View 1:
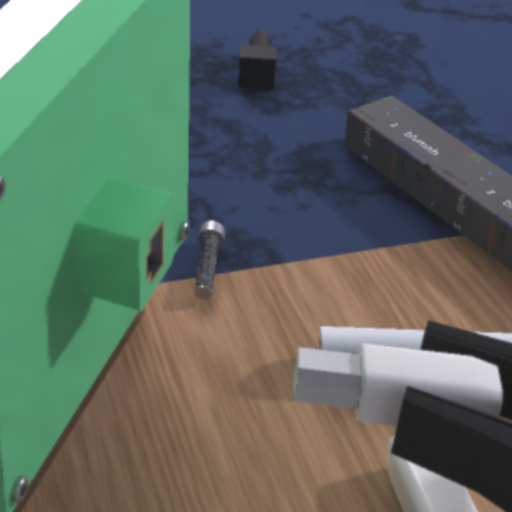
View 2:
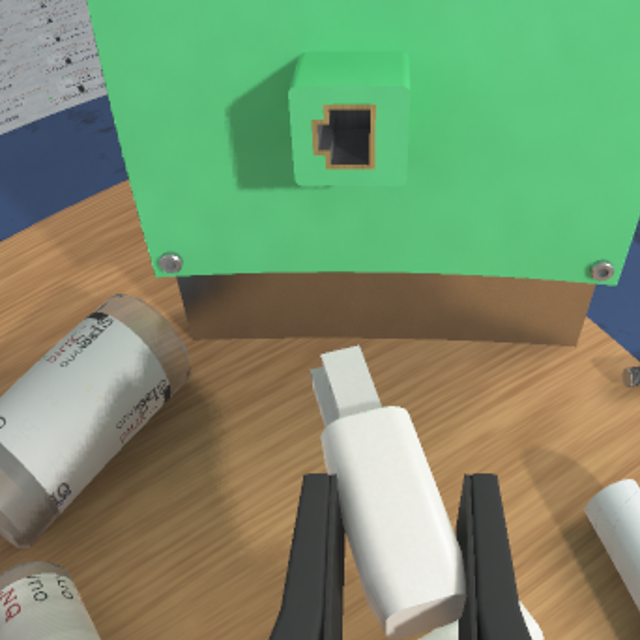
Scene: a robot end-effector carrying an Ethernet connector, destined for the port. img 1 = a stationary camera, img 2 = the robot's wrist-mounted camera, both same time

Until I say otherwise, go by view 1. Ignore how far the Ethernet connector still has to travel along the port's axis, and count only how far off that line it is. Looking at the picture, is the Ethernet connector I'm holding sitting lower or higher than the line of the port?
lower

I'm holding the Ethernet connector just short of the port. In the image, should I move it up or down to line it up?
up

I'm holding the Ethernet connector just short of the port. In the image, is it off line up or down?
down

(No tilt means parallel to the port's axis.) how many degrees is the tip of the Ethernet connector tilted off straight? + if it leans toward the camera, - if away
+15°

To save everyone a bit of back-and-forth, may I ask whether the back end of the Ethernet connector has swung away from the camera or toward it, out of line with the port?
Away

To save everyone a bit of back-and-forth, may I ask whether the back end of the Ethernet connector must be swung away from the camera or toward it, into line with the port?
Toward

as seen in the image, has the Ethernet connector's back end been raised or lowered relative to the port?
it's been raised.

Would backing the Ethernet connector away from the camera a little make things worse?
Yes
